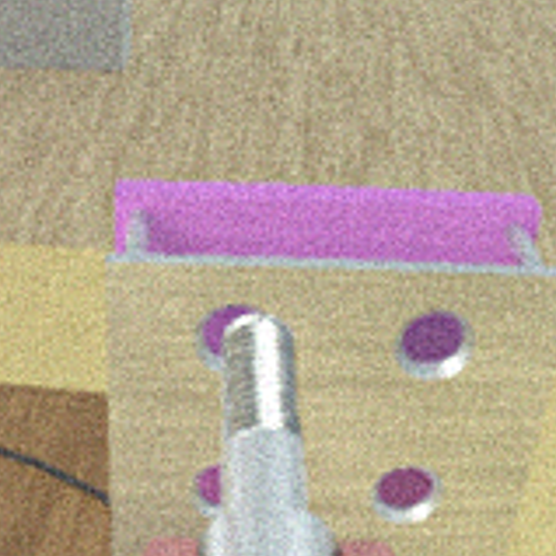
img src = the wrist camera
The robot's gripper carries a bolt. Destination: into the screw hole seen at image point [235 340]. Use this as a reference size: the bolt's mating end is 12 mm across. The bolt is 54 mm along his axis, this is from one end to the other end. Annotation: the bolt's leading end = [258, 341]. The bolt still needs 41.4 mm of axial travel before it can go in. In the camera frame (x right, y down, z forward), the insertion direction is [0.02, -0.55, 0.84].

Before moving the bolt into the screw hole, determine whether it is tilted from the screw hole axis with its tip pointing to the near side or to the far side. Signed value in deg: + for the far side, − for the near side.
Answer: -7
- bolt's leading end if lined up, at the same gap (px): [241, 471]
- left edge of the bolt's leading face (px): [222, 342]
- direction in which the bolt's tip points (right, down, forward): [0.03, -0.65, 0.76]
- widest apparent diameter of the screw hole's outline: 66 px
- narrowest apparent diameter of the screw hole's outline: 54 px
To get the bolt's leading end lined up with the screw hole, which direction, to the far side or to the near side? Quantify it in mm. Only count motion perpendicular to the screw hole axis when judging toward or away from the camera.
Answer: far side, 27 mm
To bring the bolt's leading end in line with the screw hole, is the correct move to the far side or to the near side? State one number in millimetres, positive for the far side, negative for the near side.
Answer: +27
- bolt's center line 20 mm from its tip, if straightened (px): [264, 418]
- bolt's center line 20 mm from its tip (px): [262, 431]
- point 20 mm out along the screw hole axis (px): [238, 398]
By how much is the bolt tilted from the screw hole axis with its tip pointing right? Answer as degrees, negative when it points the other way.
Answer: +1
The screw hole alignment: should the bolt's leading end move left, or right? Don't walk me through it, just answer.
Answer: left
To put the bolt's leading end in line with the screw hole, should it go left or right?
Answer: left
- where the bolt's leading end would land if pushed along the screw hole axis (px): [249, 221]
